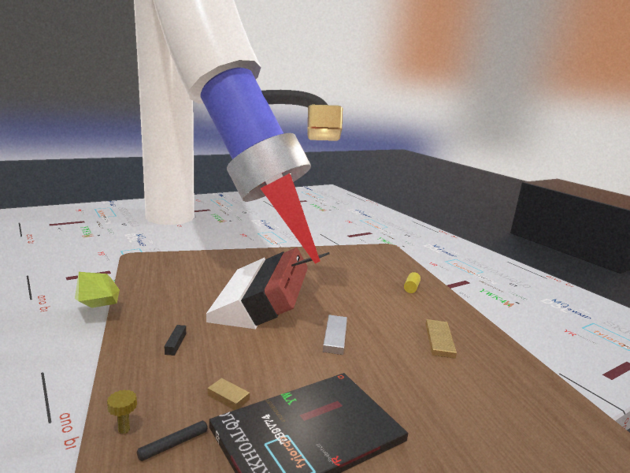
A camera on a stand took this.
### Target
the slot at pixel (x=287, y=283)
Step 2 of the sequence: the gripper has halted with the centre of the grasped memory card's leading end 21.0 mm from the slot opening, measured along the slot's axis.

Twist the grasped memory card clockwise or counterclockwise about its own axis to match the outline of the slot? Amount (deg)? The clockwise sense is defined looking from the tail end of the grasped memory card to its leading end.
16° counterclockwise
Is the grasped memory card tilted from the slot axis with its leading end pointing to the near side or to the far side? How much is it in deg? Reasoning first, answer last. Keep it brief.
If it were straight, the grasped memory card would be seen about 72° from end-on
It's seen about 53° from end-on
Its tail end leans 72 - 53 = 19° to the near side, so its leading end points to the far side
Final answer: 19° to the far side
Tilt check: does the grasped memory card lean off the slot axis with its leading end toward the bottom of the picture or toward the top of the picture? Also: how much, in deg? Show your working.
Leading end at (298, 262)
30 mm back along its center line: (321, 256)
If it were straight, that would be at (324, 251)
The difference has a component of 3.0 px toward the bottom of the picture
At about 1.02 px/mm, that's 3.0 / 1.02 = 2.9 mm
Its tail end leans asin(2.9 / 30) = 6° that way, so its leading end points toward the top of the picture
Final answer: 6° up
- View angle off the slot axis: 70°
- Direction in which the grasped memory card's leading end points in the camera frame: [-0.78, 0.26, 0.57]
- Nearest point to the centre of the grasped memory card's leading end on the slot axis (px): (305, 275)
